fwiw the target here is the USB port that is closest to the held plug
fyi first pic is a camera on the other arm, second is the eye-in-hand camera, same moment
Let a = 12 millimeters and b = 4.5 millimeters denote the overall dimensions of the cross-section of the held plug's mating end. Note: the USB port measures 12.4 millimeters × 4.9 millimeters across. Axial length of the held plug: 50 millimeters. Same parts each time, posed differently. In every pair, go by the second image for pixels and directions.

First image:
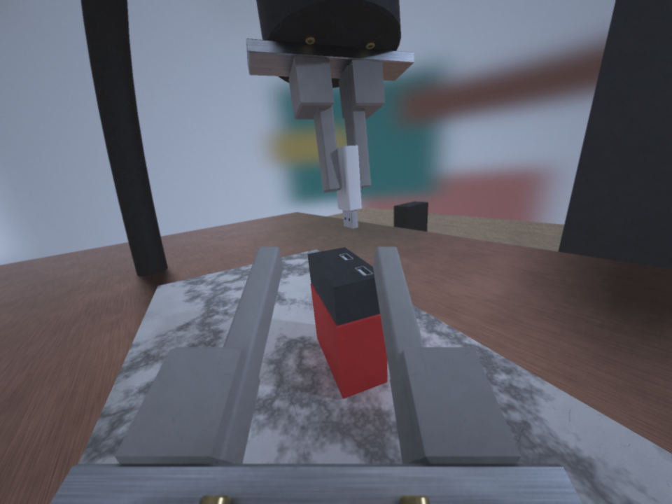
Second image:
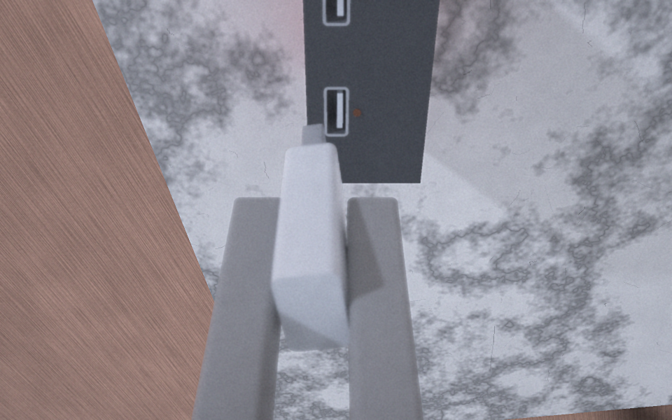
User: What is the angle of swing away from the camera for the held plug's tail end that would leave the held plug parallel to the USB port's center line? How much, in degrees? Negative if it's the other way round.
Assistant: 0.3
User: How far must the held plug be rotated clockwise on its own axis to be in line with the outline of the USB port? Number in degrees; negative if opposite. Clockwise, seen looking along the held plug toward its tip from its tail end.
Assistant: 7.7
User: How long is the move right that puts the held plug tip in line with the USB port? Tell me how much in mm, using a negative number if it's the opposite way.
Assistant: 4.3
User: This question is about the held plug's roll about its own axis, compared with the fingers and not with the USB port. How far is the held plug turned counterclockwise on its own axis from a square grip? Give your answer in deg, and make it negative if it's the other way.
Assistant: 7.7
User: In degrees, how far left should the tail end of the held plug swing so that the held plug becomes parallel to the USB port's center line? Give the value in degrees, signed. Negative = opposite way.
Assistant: 0.9
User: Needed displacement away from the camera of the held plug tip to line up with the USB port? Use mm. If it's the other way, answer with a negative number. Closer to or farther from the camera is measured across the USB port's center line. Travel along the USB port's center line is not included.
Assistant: 1.6
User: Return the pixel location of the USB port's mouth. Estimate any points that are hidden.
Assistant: [336, 112]

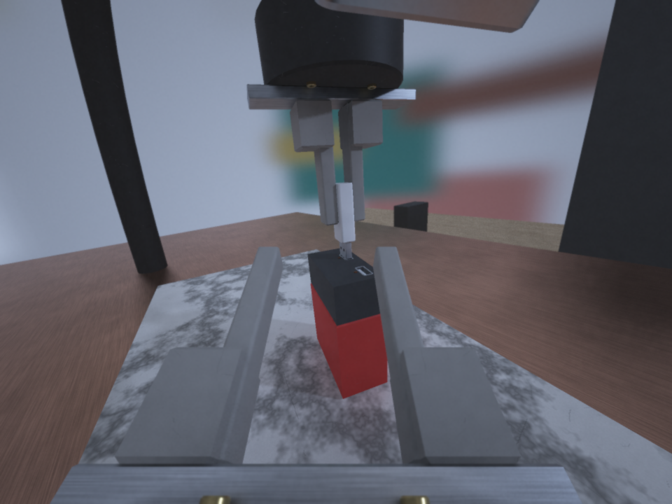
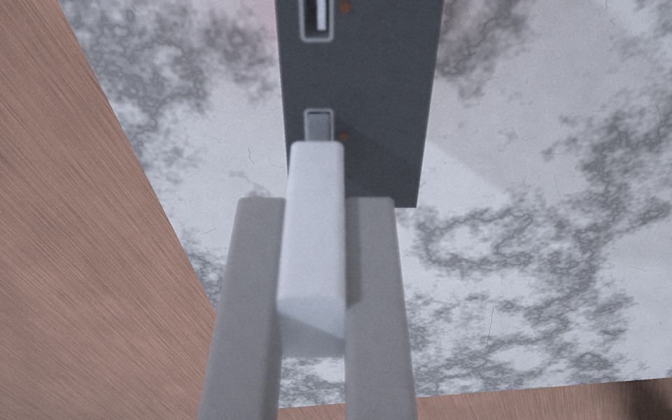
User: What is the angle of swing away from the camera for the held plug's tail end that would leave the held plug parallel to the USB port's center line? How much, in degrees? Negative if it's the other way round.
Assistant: 0.0
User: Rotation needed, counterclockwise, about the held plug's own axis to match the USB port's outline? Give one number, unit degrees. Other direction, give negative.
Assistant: 0.0
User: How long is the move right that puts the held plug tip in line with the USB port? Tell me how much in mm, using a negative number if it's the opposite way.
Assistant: 0.0
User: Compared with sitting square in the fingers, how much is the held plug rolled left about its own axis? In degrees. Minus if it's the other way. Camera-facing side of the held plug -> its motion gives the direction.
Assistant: 0.0
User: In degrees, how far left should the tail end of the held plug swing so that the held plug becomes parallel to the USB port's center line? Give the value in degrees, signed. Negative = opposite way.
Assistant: 0.0
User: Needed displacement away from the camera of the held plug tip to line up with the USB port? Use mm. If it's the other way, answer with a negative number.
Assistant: 0.0
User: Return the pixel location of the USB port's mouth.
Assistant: [319, 135]
